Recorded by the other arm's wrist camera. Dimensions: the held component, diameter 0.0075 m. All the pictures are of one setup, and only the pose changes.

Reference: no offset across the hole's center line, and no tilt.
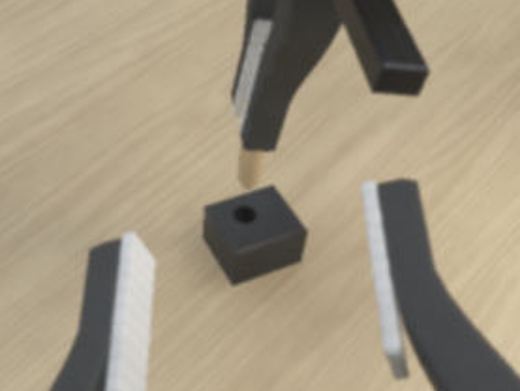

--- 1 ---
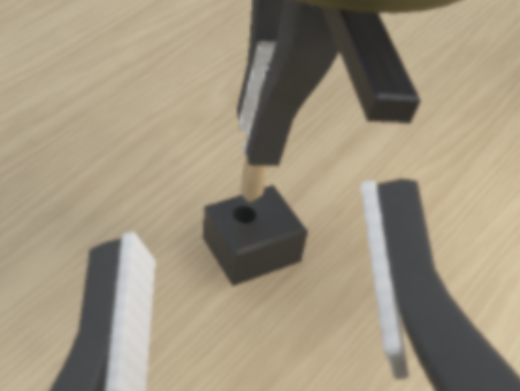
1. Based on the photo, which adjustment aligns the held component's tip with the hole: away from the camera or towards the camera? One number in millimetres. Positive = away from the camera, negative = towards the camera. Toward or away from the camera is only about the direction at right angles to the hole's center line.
-3.3
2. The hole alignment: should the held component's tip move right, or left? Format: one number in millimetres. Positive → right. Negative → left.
-1.0
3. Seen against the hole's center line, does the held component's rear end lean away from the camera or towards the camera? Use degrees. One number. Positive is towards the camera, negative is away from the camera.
0
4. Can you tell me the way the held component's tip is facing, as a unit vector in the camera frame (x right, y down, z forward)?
[-0.10, 0.65, 0.75]

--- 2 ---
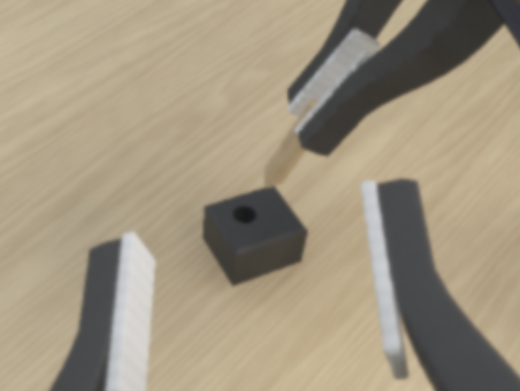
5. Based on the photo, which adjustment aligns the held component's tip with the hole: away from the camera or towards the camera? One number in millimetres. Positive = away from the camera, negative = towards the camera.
-2.0
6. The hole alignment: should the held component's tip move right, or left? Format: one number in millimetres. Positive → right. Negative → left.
-5.7
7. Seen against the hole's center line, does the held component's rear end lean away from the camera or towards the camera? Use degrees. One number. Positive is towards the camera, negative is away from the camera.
-5
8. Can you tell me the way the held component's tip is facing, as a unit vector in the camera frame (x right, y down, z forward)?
[-0.43, 0.62, 0.66]
